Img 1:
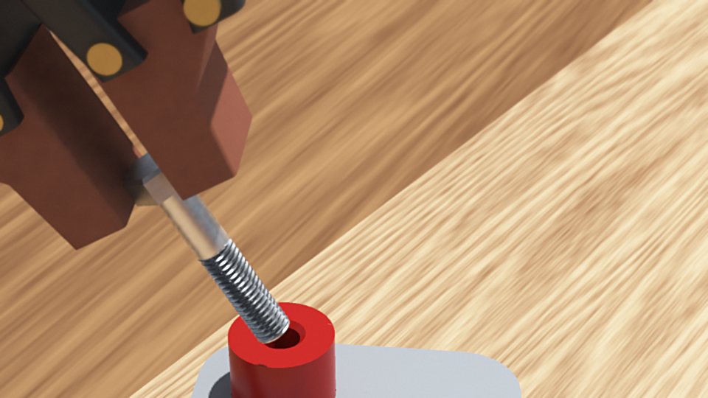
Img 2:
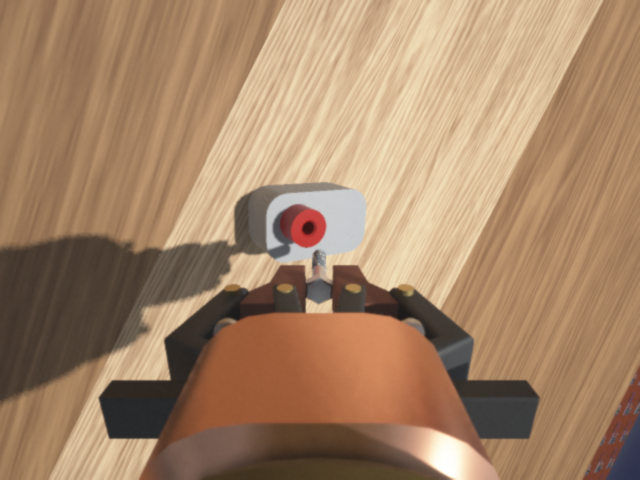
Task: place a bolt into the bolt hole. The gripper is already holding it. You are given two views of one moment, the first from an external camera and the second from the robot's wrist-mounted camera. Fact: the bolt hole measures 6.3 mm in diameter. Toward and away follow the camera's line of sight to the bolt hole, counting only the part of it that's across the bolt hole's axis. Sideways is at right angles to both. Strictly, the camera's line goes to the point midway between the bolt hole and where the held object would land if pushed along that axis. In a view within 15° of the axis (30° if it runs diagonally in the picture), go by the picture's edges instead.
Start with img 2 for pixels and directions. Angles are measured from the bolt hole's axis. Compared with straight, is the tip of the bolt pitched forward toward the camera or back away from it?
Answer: The tip is pitched back away from the camera.

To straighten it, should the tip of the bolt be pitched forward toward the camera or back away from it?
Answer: The tip should be pitched forward toward the camera.

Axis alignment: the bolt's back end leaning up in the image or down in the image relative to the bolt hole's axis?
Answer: down

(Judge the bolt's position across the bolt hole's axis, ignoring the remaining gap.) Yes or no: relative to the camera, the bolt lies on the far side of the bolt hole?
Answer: Yes

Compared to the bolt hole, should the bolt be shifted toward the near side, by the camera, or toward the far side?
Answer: Toward the near side, 6.2 mm.
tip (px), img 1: (274, 330)
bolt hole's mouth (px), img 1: (281, 333)
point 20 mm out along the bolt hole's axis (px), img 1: (277, 233)
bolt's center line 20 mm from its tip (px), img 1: (205, 236)
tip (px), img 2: (319, 255)
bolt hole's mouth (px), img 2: (309, 228)
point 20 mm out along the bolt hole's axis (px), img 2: (332, 241)
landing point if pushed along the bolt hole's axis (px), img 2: (310, 249)
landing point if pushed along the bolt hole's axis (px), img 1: (276, 372)
